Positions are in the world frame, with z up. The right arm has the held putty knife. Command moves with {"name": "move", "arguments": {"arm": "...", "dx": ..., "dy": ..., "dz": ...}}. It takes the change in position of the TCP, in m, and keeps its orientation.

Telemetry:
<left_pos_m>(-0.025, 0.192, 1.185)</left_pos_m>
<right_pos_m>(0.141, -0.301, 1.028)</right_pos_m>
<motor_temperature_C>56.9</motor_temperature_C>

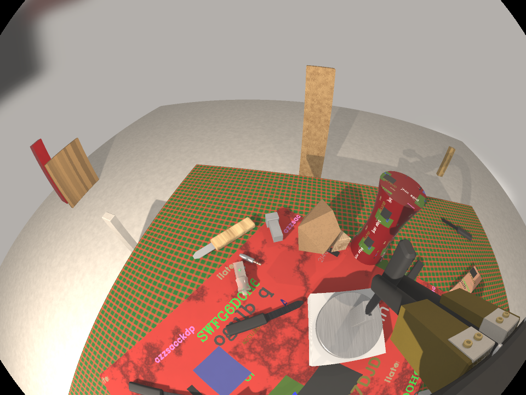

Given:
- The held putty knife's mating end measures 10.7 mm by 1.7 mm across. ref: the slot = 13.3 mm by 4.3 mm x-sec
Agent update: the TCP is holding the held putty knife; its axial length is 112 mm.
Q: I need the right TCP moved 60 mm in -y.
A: {"name": "move", "arguments": {"arm": "right", "dx": 0.000, "dy": -0.060, "dz": 0.000}}

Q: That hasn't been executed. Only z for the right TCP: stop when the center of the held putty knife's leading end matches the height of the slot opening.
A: {"name": "move", "arguments": {"arm": "right", "dx": 0.000, "dy": 0.000, "dz": -0.001}}
